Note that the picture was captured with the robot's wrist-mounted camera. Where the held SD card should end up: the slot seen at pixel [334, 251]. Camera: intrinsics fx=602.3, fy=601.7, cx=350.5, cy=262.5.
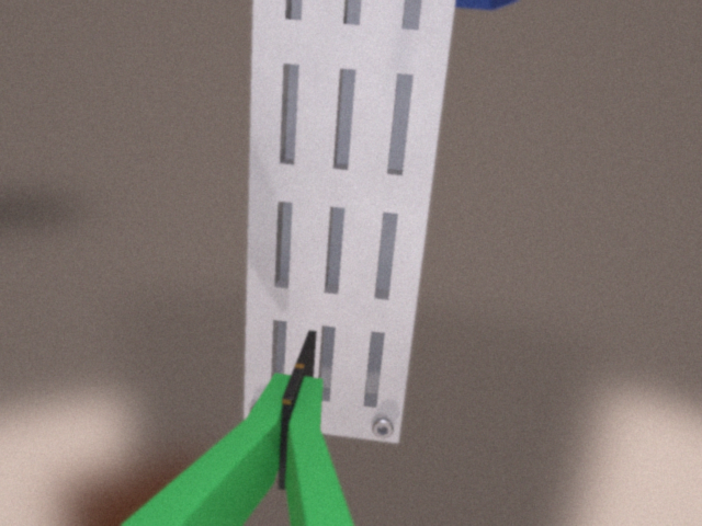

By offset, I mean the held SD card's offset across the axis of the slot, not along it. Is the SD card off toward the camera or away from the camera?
away from the camera
